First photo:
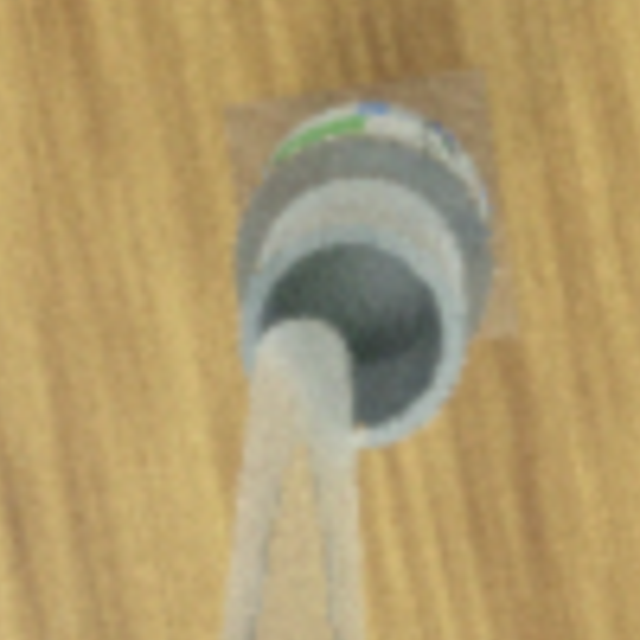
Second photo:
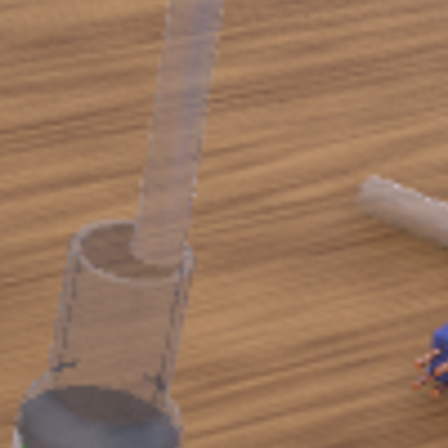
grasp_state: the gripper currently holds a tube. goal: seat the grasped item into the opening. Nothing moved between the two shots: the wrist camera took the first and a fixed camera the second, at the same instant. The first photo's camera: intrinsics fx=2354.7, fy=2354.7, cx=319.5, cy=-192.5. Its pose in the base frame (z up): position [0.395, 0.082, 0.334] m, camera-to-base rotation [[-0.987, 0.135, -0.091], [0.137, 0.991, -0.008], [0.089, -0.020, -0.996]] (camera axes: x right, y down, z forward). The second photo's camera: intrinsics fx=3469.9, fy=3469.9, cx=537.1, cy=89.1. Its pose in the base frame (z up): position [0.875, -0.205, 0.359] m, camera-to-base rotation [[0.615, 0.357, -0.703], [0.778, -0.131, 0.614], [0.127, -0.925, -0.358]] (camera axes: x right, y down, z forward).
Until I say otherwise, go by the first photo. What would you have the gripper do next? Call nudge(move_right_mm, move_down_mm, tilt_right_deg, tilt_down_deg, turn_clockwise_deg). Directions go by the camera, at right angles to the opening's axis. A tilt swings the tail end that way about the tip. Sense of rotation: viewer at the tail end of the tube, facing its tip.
nudge(5.1, -2.5, -3, 1, 0)
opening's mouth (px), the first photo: (351, 336)
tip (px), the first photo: (301, 366)
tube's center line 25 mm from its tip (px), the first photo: (300, 426)
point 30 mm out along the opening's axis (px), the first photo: (339, 408)
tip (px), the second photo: (158, 253)
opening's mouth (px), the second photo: (132, 252)
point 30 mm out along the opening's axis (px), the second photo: (158, 115)
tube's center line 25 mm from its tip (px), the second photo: (176, 135)
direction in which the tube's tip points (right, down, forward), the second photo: [-0.18, 0.89, 0.42]
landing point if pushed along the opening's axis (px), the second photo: (155, 265)
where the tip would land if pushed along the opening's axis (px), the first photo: (303, 359)
